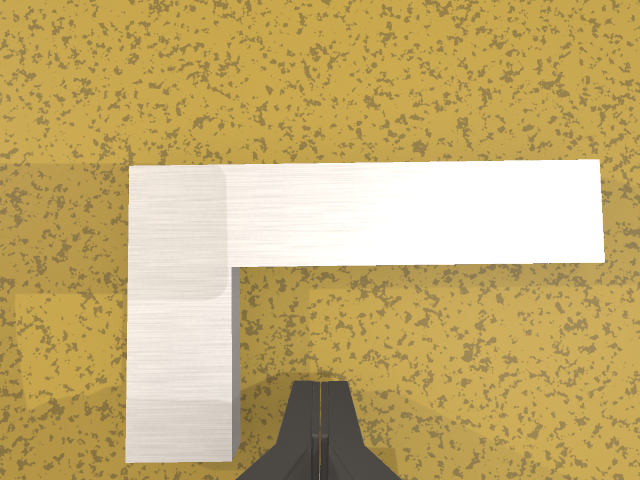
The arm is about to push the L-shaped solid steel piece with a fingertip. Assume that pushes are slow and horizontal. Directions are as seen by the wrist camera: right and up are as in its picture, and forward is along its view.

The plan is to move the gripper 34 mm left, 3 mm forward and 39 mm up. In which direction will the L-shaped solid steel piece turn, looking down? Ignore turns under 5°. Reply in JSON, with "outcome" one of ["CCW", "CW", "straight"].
{"outcome": "CW"}

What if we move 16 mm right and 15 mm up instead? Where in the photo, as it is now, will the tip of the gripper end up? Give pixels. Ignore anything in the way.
(389, 351)
